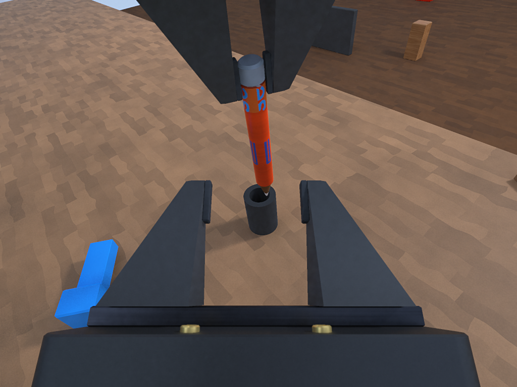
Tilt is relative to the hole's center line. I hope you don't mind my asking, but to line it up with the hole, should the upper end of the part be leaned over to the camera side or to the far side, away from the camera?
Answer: Far side

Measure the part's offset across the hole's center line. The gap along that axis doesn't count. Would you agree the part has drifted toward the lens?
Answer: Yes

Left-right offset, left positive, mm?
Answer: -5 mm
